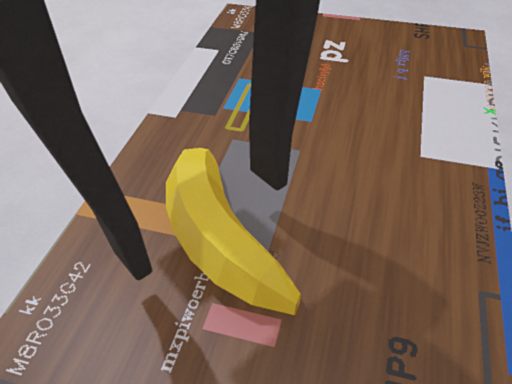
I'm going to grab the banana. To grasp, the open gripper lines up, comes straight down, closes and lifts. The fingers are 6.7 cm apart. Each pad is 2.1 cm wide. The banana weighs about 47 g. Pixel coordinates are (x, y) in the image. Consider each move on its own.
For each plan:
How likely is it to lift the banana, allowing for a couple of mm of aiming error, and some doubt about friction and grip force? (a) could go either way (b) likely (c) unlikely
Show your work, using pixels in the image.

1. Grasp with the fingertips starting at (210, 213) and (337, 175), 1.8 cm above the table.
Way in: a finger hits the banana at (208, 202).
Answer: c

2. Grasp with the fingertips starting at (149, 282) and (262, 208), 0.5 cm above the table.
Way in: clear.
The fingers overlap it by 2.1 cm from their tips.
Width at the pads: 3.3 cm
Once gripped, the pads press on it head-on.
Weight: about 47 g
Center of mass: (213, 220), 0.8 cm horizontally from the middle of where it's gripped
The pads can hold that.
Answer: b

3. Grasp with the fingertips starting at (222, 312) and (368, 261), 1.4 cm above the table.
Way in: clear.
The fingers overlap it by 0.8 cm from their tips.
They meet a corner or a slope.
That's too steep for friction to hold.
Answer: c

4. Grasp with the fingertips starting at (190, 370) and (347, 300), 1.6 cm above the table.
Way in: clear.
Between the pads: nothing. They close 0.8 cm to the side of it.
Answer: c
